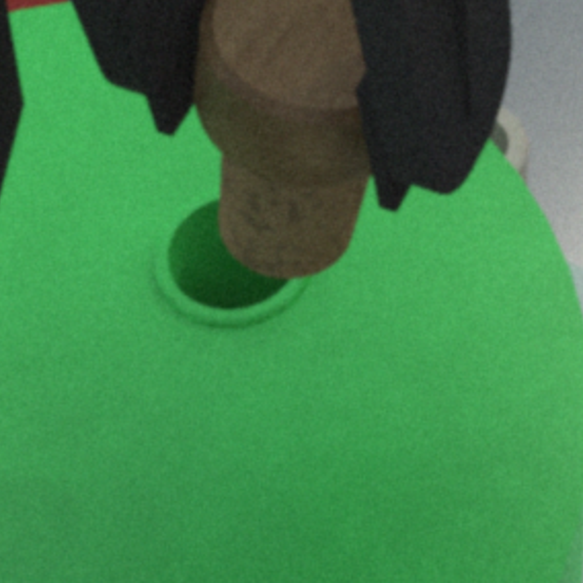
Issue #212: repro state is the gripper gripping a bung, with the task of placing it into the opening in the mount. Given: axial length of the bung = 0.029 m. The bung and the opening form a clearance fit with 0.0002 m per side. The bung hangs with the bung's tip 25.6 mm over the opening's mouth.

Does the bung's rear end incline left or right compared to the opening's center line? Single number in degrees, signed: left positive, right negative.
-10
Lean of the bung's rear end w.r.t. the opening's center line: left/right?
right
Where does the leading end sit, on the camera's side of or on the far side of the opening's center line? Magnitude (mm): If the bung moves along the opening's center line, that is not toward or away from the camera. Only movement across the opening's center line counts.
camera's side, 15.1 mm
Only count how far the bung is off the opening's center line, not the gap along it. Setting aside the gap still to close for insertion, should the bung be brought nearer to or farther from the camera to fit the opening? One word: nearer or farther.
farther
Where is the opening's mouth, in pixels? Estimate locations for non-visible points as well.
(234,251)
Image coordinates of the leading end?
(286,222)
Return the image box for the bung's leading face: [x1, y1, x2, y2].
[219, 168, 353, 278]
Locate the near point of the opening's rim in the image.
(242,308)
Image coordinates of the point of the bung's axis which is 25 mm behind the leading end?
(314,56)
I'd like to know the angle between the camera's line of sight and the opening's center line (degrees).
34°
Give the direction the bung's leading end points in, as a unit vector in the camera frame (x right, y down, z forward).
[-0.16, 0.71, 0.68]
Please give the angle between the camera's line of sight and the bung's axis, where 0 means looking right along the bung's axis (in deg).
37°
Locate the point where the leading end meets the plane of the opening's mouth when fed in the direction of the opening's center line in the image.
(304,357)
